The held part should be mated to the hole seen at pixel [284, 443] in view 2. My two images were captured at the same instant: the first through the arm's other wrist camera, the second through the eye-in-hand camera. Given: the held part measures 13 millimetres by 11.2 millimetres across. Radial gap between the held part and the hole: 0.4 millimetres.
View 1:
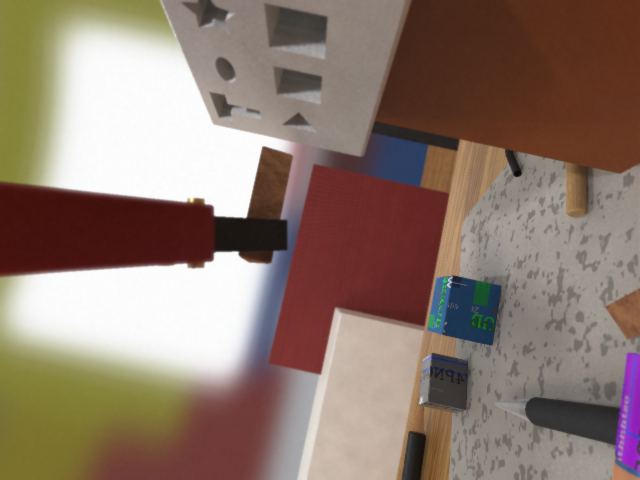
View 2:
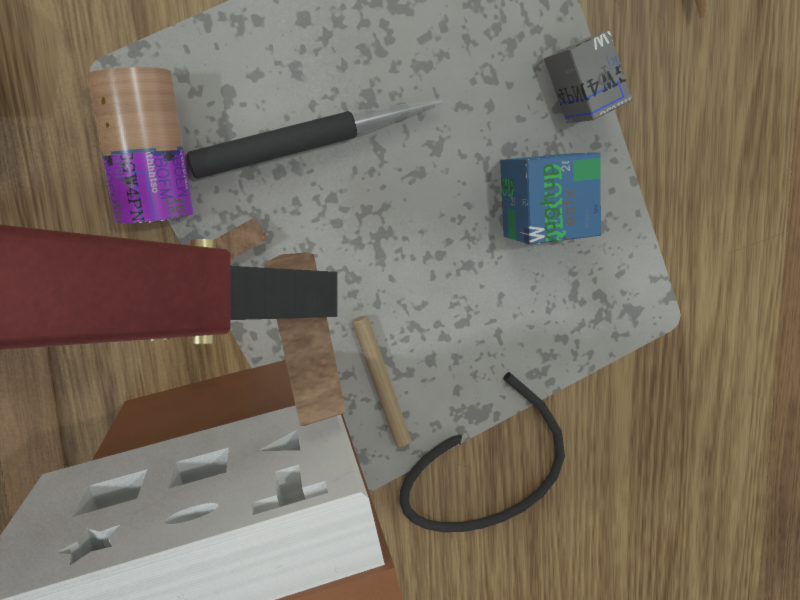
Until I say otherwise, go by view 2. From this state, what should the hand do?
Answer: Tilt the held part's back end 2° left and 2° towards the camera, pivoting on its tip. Turn it 40° clockwise, as seen from its back end. Move the held part 11.3 mm left and 8.4 mm away from the camera. Then guide it straight in.
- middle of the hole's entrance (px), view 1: x=299, y=123
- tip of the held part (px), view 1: x=275, y=152
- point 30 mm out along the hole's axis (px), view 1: x=280, y=195
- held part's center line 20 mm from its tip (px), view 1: x=265, y=199
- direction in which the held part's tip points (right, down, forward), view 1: [0.17, -0.96, 0.21]
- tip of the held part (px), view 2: x=320, y=416
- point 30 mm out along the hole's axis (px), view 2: x=258, y=346
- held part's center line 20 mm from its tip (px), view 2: x=305, y=347
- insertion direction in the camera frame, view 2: [0.20, 0.95, 0.25]
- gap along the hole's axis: 8.5 mm
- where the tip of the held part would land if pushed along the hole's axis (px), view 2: x=327, y=444
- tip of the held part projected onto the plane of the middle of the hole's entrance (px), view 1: x=280, y=133
